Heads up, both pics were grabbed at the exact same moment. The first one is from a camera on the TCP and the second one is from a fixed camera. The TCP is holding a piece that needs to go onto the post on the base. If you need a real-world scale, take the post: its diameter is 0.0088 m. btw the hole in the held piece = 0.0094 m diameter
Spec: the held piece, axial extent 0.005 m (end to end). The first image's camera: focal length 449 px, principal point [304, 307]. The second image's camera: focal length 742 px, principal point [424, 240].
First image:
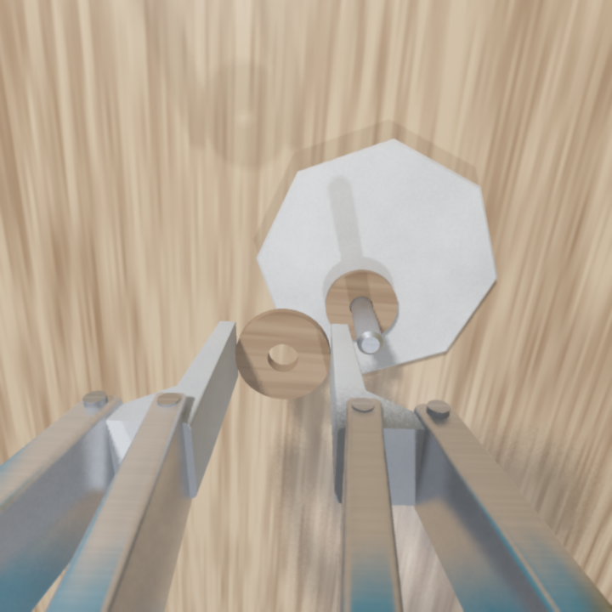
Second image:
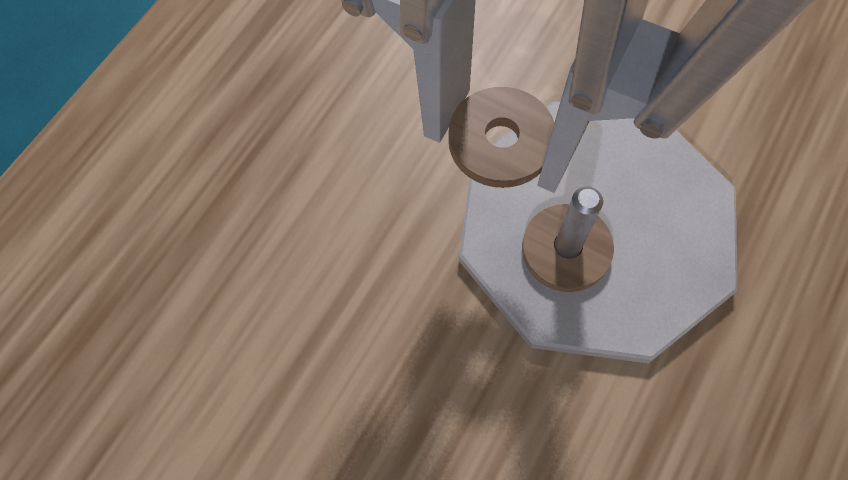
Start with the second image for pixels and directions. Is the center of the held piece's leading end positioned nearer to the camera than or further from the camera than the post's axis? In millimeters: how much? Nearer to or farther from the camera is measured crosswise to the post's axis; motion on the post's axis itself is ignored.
6 mm further
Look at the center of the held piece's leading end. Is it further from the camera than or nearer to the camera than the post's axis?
further
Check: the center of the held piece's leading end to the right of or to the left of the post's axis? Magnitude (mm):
28 mm left
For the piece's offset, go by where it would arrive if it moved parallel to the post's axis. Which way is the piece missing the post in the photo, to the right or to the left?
It's missing it to the left.
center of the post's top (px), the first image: [370, 345]
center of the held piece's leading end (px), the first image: [283, 351]
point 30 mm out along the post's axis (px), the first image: [382, 393]
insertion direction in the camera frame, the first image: [0.03, -0.36, 0.93]
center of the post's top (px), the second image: [588, 198]
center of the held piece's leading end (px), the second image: [501, 140]
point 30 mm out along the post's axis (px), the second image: [611, 145]
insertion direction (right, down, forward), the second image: [0.02, 0.38, 0.93]
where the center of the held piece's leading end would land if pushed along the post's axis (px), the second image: [498, 155]
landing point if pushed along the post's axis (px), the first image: [285, 340]
